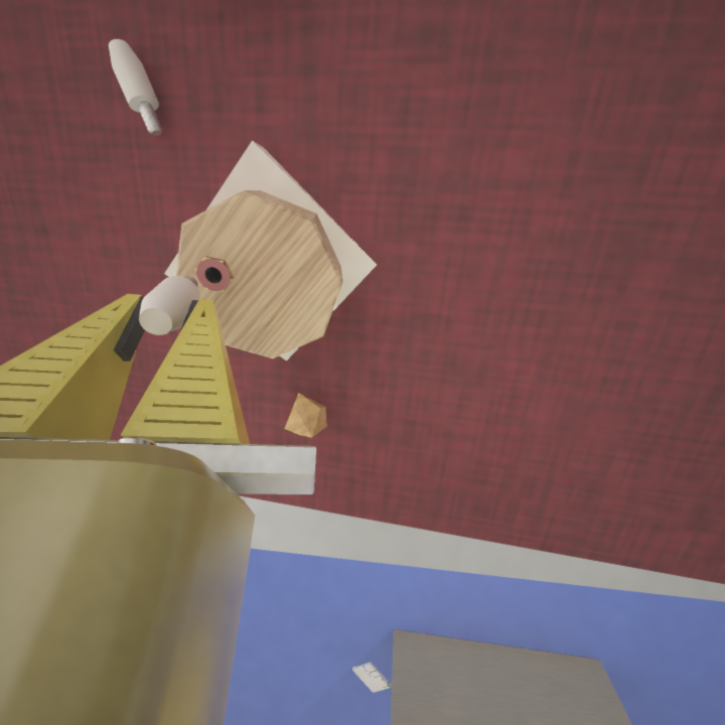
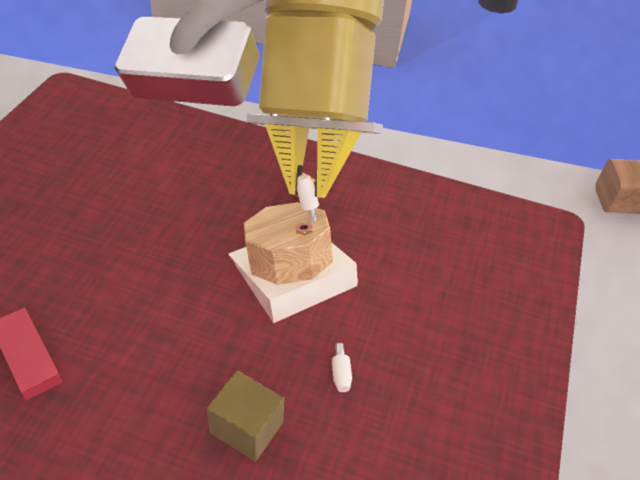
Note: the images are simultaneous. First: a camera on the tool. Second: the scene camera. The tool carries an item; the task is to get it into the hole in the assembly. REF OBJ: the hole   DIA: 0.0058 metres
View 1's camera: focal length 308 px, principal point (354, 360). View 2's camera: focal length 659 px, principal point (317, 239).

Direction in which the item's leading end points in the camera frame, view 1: [-0.18, -0.51, 0.84]
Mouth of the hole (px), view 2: (304, 227)

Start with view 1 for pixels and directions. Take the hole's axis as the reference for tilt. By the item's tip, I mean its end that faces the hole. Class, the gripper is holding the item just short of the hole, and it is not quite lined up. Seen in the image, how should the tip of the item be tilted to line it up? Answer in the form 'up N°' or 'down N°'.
down 2.2°

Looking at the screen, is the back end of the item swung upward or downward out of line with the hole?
downward
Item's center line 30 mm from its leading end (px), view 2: (303, 179)

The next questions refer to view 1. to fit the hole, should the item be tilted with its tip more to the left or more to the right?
right

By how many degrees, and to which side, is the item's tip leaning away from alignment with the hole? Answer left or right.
6.9 degrees, left
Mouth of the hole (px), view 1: (213, 275)
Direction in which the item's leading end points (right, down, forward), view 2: [0.20, 0.86, 0.48]
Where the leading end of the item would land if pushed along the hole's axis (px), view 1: (195, 279)
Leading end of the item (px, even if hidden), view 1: (189, 283)
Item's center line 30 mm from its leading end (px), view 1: (158, 319)

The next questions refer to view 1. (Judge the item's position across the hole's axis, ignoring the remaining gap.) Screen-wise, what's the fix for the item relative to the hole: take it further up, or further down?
Take it further up on the screen.

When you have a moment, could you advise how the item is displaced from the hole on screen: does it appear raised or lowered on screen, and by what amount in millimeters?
Lowered, 1.4 mm
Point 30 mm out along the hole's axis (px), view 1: (175, 303)
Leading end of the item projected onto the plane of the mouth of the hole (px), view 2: (314, 226)
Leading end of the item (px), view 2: (313, 220)
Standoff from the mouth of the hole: 4.7 mm

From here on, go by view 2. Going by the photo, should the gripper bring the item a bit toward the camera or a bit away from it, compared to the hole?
A bit away from the camera, 0.9 mm.

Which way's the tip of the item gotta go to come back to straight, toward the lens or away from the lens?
Away

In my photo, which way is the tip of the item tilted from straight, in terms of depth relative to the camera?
Toward the camera
